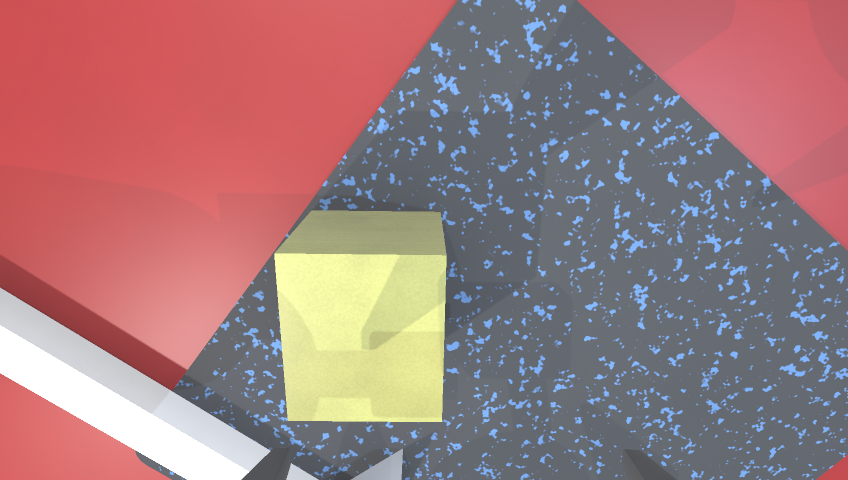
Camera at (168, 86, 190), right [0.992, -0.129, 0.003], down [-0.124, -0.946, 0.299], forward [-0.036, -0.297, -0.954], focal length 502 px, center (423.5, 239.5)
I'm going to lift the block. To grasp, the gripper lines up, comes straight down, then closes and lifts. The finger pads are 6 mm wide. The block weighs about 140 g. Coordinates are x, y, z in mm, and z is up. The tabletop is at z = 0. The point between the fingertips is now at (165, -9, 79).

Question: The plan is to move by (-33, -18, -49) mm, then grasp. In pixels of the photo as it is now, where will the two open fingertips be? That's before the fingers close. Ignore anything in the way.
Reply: (246, 410) and (484, 411)

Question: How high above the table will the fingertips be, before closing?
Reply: 30 mm

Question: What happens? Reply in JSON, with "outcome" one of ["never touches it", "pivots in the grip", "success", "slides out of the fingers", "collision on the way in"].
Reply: {"outcome": "never touches it"}
